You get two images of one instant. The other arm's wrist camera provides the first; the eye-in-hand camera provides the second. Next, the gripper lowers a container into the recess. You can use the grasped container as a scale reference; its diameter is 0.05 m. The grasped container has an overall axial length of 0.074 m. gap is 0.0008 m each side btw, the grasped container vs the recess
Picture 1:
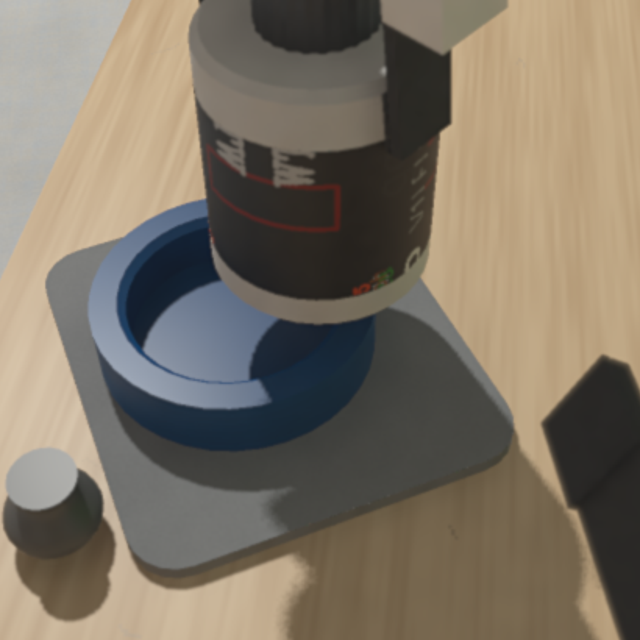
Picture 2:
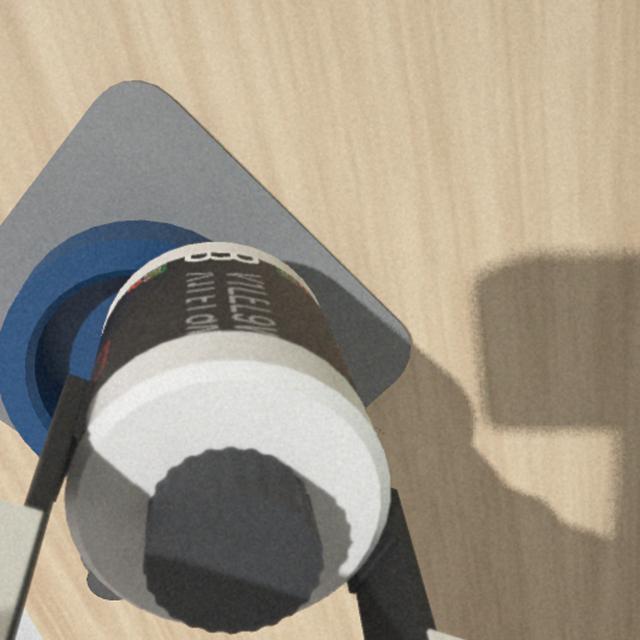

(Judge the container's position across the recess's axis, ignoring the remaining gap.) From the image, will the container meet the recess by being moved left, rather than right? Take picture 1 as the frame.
Yes

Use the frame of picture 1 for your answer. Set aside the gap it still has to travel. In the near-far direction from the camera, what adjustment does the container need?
Move it nearer the camera.

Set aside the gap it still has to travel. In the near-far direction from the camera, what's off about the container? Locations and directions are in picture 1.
It's too far from the camera.

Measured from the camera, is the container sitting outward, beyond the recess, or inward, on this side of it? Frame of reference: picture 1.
Outward
